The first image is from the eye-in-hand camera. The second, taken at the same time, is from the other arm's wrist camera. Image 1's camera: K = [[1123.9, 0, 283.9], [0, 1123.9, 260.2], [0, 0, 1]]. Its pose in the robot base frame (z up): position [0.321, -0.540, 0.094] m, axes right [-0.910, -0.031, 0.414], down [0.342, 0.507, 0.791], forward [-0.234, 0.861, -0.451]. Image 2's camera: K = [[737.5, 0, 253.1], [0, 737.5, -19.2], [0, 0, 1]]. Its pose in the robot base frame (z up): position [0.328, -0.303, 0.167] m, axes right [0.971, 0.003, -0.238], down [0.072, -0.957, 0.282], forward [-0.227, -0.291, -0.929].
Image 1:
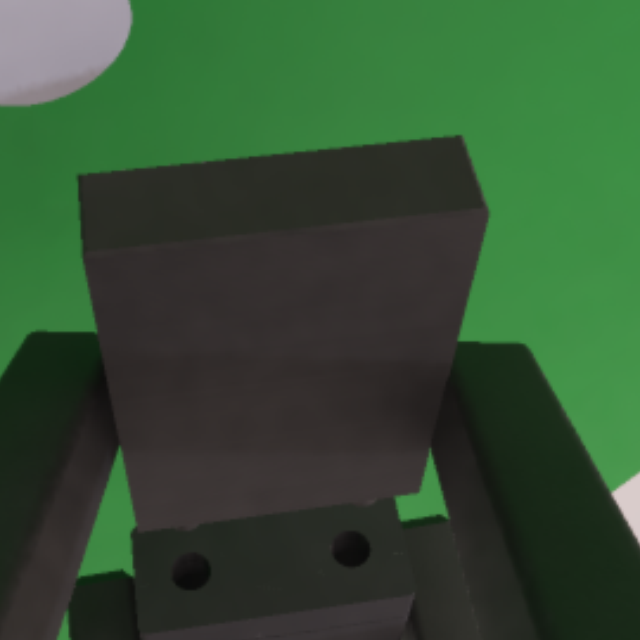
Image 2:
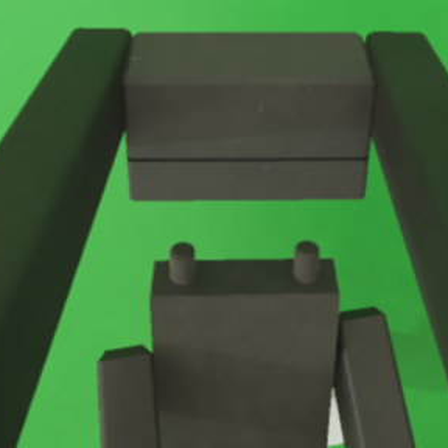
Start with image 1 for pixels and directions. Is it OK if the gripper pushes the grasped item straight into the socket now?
Yes. It's lined up and straight, so push it straight in.
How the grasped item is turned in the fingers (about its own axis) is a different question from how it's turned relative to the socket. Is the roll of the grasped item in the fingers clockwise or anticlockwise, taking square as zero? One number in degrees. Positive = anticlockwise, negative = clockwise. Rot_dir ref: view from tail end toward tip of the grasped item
10
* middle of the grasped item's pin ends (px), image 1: x=274, y=503
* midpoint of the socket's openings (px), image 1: x=271, y=560
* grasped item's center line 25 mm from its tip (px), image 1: x=276, y=409
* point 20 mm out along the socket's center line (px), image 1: x=273, y=499
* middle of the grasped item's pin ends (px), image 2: x=244, y=248
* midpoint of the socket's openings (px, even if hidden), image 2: x=246, y=169
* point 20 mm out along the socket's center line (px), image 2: x=245, y=253
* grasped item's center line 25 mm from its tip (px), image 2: x=243, y=341
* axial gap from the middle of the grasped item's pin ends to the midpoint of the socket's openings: 18.7 mm
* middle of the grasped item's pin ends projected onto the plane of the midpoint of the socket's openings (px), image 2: x=246, y=169
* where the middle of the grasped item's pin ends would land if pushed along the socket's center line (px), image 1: x=272, y=560
